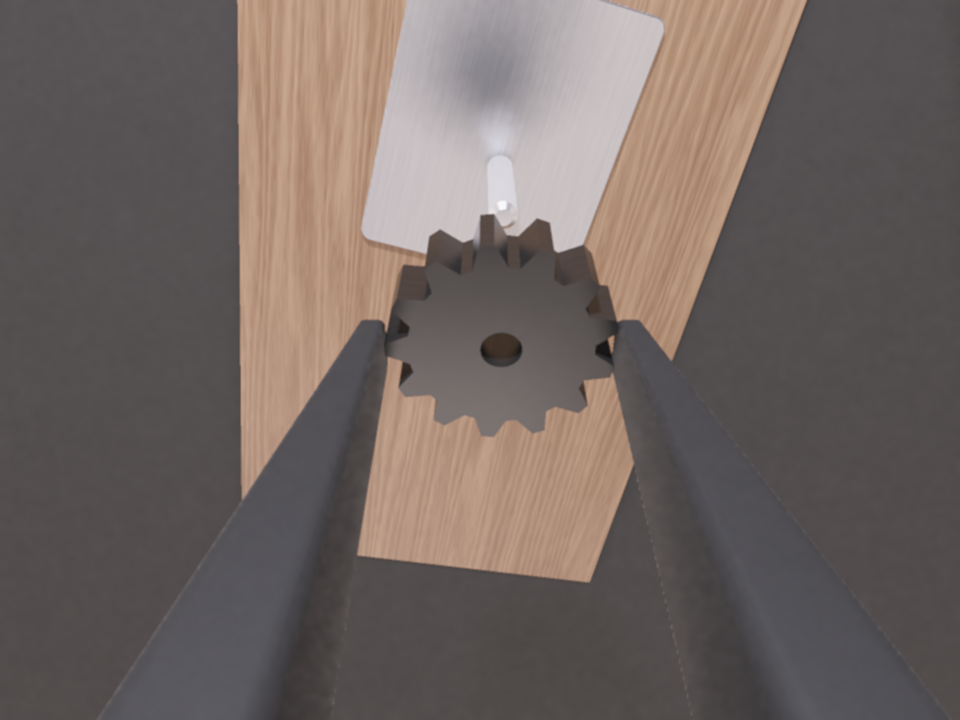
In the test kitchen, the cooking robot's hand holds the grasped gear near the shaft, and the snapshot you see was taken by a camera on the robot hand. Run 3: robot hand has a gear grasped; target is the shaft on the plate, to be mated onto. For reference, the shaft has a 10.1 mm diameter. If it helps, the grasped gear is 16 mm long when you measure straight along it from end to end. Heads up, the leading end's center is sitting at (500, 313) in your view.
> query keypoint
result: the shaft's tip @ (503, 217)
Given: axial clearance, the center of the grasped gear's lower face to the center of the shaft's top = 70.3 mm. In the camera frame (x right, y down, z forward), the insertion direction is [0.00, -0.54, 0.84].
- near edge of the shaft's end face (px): (502, 209)
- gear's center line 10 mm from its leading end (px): (500, 335)
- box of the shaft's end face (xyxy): [494, 209, 512, 225]
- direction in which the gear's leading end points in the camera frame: [0.01, -0.59, 0.81]
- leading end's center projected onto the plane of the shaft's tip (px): (495, 212)
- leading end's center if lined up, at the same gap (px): (510, 320)
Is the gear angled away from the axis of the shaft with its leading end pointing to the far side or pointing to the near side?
near side
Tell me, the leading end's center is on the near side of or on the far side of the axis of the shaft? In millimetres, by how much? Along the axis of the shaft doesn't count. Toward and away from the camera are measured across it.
2.0 mm to the near side
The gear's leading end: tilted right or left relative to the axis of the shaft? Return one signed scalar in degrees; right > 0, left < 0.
1
